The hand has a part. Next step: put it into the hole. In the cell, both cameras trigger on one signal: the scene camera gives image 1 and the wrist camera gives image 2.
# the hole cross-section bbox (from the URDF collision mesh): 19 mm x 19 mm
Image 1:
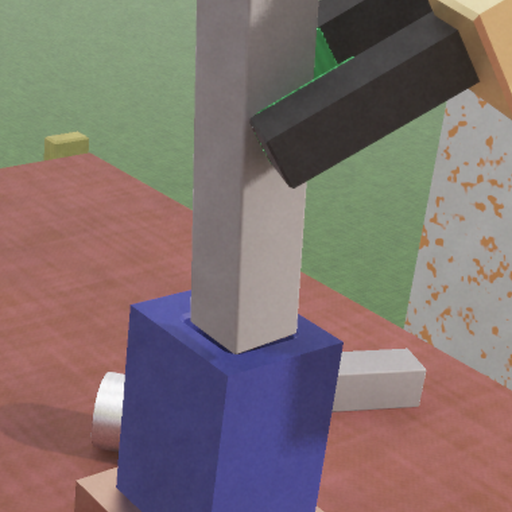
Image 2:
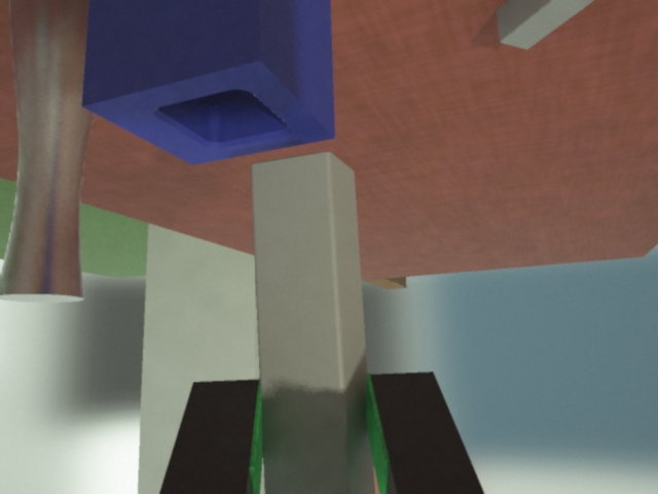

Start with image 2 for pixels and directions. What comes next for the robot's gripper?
Swing the part's tail end 2° left and 5° closer to the camera, pivoting on its leading end. Move the part 15 mm left and 3 mm closer to the camera. Then slide it straight in.

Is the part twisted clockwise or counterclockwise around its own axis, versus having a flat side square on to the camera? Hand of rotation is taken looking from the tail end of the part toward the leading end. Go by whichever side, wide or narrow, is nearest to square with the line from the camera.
counterclockwise

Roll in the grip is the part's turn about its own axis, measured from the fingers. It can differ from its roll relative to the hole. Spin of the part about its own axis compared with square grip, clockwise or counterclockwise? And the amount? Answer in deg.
counterclockwise, 22°
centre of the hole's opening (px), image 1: (239, 325)
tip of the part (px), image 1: (242, 327)
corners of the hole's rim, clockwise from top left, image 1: (180, 316), (245, 300), (299, 334), (232, 353)
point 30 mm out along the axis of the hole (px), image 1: (254, 202)
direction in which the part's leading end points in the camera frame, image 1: [0.03, 0.88, 0.47]
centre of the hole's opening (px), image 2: (225, 122)
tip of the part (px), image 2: (304, 167)
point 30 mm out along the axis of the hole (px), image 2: (223, 275)
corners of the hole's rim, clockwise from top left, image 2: (153, 111), (242, 90), (291, 132), (212, 147)
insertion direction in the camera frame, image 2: [-0.03, -0.98, 0.20]
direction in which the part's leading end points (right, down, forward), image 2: [-0.06, -0.99, 0.12]
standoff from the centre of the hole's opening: 8 mm
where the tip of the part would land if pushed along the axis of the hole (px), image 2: (303, 130)
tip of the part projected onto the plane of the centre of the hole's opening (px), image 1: (238, 359)

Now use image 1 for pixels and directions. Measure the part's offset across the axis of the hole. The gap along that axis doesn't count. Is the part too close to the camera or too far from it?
Too close
